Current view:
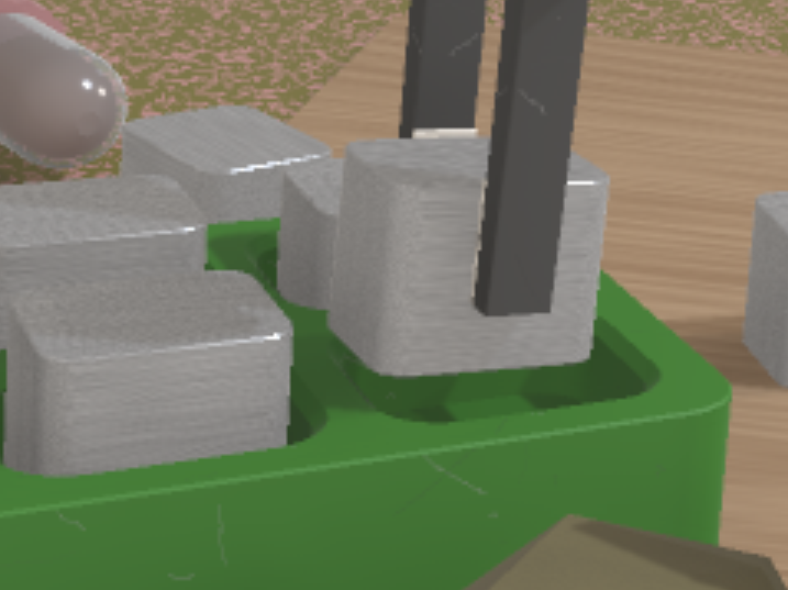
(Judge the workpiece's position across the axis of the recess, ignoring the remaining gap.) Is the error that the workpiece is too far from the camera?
No

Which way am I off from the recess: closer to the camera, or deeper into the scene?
Closer to the camera.

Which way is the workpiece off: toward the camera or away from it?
Toward the camera, 2.1 mm.

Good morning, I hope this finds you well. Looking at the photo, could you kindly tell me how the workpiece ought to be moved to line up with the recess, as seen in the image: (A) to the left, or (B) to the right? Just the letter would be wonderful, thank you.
B

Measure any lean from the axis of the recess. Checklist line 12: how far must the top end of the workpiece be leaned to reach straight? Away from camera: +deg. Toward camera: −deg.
-4°

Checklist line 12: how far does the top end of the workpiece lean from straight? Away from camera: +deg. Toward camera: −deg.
4°

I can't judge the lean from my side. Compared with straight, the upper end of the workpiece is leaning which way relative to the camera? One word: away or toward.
away

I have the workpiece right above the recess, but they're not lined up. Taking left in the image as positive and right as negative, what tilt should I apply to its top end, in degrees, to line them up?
2°

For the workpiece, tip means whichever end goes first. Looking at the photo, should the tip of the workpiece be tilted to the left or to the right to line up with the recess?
To the right.

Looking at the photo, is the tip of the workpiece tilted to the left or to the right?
To the left.
